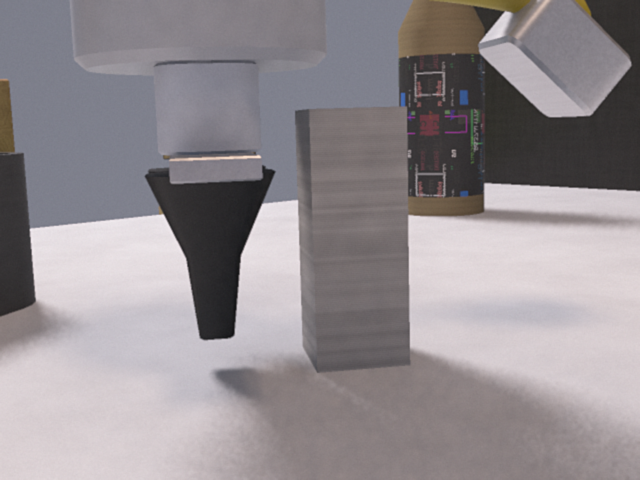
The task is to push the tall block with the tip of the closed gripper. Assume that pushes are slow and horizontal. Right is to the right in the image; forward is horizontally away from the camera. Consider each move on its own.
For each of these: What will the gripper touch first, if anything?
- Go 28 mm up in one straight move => Nothing
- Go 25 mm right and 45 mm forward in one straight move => The tall block
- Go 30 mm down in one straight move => The table
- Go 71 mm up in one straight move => Nothing
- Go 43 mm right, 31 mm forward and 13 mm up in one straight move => The tall block
